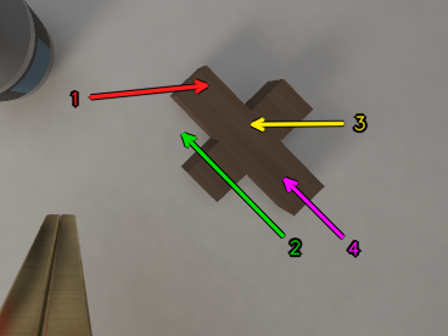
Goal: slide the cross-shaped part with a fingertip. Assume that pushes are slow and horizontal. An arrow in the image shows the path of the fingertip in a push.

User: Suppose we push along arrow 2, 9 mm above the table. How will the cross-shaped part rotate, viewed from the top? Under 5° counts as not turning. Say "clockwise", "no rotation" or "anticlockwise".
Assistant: clockwise
